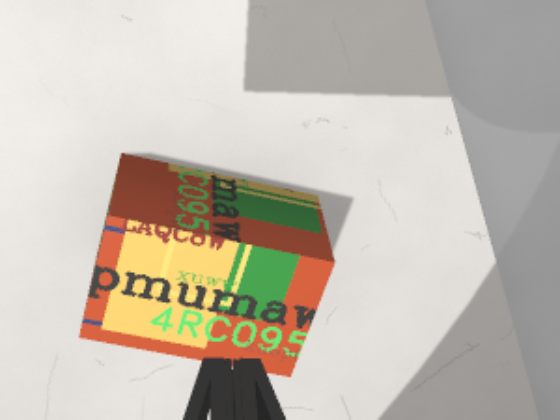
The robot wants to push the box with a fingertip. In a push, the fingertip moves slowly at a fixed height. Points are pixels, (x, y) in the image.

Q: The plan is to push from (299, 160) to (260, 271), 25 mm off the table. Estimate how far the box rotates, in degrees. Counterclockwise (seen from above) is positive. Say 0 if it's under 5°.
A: -23
